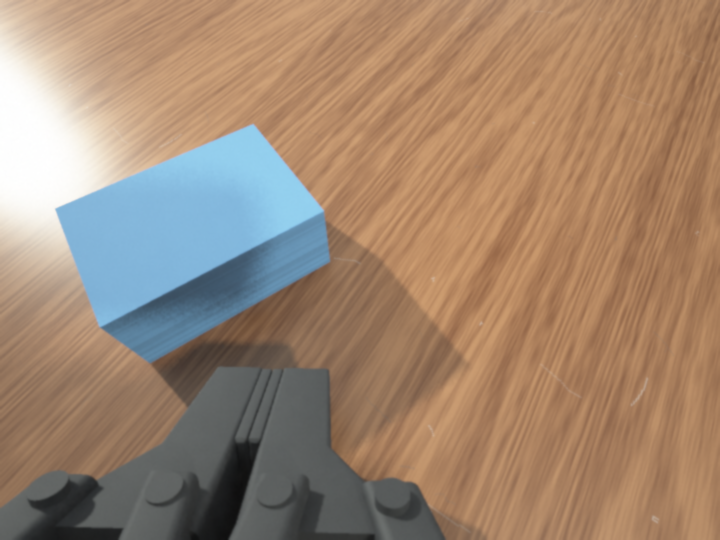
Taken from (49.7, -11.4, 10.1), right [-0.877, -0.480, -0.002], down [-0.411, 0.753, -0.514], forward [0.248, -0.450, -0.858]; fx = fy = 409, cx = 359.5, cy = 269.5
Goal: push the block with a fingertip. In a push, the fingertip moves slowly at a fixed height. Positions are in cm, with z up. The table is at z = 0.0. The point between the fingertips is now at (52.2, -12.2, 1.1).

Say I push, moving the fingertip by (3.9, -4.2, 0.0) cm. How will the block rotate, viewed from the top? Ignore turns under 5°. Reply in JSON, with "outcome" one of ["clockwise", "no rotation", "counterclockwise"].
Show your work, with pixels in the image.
The push goes from (276, 411) to (246, 205).
In the image, it goes mostly up.
The center of mass is at (204, 237).
The push's line passes right of the center of mass.
Pushing up, right of the center of mass, turns it counterclockwise.
Answer: {"outcome": "counterclockwise"}
